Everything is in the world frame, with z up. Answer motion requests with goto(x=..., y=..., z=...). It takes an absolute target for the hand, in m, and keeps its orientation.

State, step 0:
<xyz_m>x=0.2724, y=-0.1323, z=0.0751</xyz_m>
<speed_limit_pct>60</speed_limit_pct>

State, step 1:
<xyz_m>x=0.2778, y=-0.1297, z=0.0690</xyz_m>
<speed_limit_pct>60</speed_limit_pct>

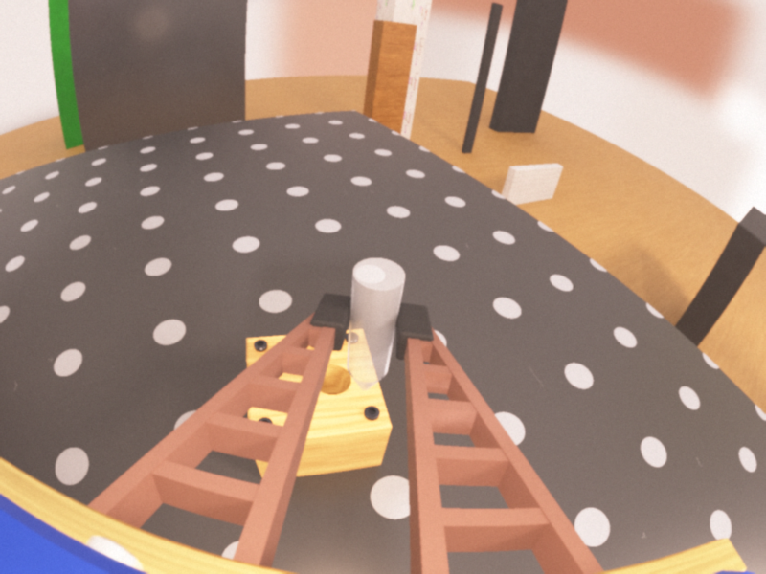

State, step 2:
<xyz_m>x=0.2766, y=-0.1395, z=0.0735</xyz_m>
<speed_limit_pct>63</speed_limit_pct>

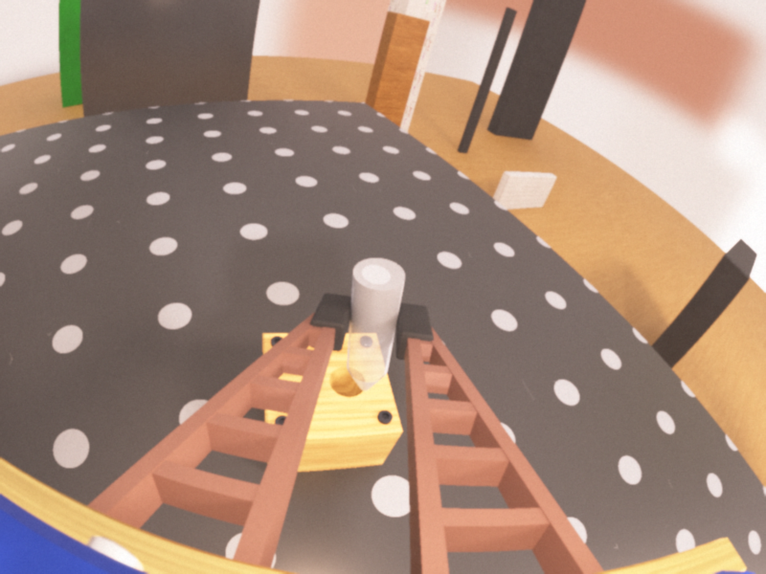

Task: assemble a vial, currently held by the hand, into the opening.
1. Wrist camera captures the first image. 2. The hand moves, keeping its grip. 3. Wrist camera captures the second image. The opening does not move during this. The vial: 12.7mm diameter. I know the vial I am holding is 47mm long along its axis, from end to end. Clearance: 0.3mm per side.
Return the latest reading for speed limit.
63%

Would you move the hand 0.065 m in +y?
goto(x=0.2766, y=-0.0745, z=0.0735)

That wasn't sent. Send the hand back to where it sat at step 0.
goto(x=0.2724, y=-0.1323, z=0.0751)
